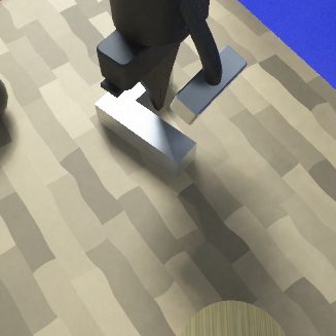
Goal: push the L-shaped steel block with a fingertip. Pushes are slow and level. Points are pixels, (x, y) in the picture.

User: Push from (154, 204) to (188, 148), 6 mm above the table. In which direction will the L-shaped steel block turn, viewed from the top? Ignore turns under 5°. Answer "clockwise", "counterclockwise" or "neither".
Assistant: counterclockwise
